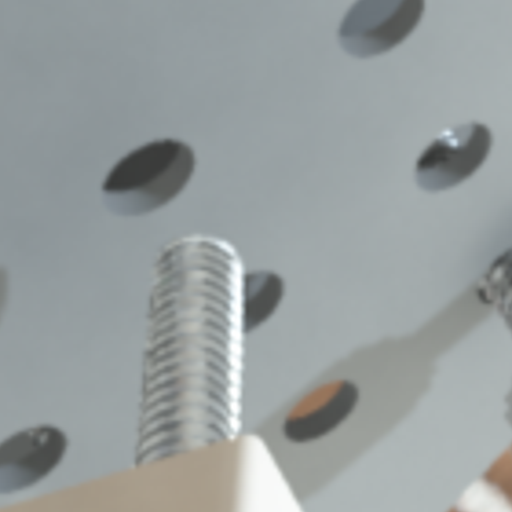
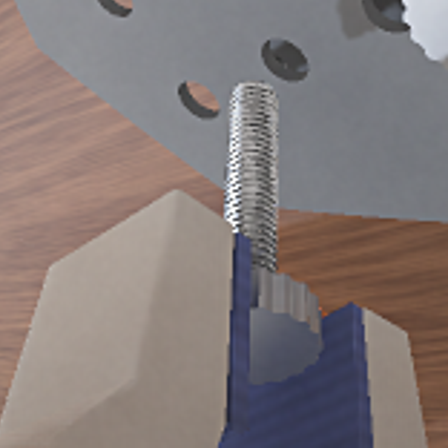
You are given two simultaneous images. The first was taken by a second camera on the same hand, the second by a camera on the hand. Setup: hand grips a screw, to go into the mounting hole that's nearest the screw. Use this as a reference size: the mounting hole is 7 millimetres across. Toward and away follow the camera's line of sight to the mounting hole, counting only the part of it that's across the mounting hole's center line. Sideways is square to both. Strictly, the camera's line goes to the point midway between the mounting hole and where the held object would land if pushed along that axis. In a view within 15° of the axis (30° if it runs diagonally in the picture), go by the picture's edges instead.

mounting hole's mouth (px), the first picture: (148, 178)
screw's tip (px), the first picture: (198, 267)
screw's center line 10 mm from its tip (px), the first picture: (190, 386)
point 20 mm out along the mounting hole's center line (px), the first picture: (278, 417)
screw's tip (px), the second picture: (253, 96)
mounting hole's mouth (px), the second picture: (284, 60)
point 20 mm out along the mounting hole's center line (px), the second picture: (203, 157)
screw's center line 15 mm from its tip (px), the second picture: (251, 183)
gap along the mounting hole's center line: 8 mm
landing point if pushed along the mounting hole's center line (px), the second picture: (283, 60)
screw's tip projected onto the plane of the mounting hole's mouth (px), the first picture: (149, 178)
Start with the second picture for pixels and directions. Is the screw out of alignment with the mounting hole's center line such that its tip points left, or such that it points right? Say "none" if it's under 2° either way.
left
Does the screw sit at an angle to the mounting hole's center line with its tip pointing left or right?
left
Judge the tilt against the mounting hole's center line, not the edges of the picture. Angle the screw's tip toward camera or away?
toward
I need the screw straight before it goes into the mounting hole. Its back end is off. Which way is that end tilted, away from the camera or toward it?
Toward the camera.
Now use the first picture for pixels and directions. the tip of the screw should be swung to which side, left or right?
left
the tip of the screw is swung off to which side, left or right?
right
